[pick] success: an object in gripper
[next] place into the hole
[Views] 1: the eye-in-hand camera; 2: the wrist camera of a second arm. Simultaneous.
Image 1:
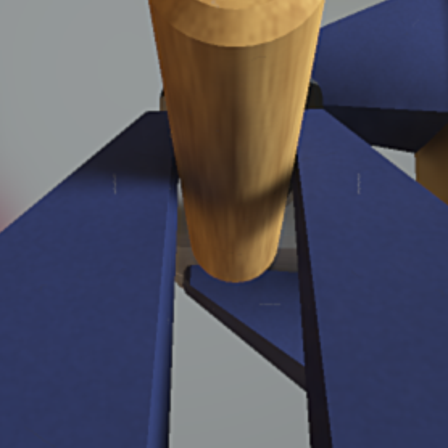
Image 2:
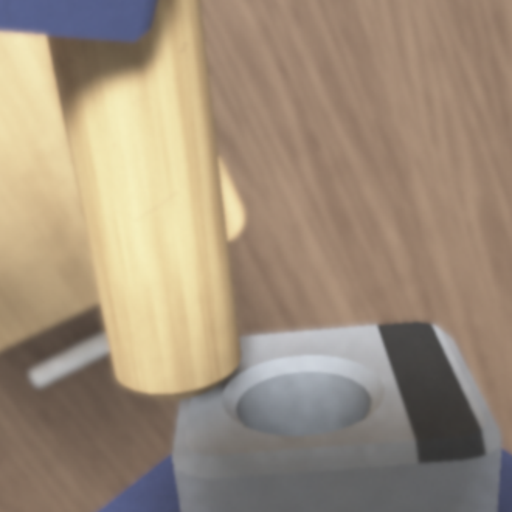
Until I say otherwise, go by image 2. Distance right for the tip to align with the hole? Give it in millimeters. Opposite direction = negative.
+12.1

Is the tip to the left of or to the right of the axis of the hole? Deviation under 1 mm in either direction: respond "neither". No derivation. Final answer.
Left

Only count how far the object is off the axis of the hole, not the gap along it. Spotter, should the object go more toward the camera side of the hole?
Yes

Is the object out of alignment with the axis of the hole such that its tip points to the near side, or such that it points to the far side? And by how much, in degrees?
0°
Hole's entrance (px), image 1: [254, 167]
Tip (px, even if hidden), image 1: [233, 241]
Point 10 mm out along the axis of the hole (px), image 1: [255, 144]
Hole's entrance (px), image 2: [302, 392]
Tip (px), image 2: [180, 377]
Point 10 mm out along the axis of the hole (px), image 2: [295, 299]
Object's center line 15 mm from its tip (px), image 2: [158, 238]
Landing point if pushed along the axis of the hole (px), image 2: [181, 385]
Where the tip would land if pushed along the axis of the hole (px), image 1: [233, 243]

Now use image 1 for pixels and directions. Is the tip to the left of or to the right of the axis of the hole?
Left

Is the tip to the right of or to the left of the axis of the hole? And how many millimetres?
3.0 mm left
